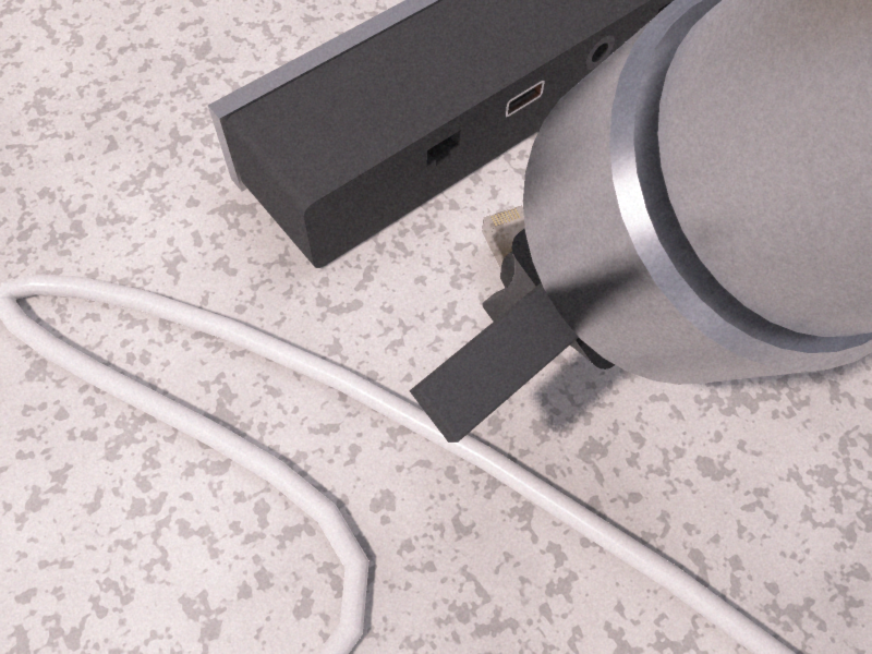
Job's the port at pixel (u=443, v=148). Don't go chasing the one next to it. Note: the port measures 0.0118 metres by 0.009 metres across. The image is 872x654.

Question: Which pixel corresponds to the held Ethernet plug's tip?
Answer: (501, 218)
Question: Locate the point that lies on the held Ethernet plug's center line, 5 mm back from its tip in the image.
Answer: (508, 231)
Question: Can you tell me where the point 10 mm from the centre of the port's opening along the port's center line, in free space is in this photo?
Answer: (466, 171)
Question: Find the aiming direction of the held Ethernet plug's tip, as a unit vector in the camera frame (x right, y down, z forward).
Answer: [-0.36, -0.82, 0.45]
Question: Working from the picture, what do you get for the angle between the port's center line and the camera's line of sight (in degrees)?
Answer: 61°
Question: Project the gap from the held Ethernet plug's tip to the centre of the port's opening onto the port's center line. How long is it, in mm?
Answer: 22.6 mm
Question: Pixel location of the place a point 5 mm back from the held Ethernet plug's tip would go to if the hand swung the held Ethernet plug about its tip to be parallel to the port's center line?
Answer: (513, 229)
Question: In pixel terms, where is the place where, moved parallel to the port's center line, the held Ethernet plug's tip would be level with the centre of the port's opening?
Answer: (450, 167)
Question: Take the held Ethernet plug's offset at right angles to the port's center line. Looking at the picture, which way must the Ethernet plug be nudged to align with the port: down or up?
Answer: Up
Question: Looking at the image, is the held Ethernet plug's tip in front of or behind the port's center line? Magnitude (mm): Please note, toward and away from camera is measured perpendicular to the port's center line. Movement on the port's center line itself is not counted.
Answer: Behind, 10.2 mm
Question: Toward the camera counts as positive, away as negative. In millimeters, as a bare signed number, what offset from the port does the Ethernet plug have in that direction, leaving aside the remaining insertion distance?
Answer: -10.2
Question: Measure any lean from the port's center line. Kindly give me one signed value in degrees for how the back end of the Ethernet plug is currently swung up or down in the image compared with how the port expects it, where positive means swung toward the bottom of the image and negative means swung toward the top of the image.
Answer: +15°
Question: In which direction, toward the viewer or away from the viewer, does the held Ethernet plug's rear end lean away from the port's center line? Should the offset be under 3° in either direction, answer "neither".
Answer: Toward
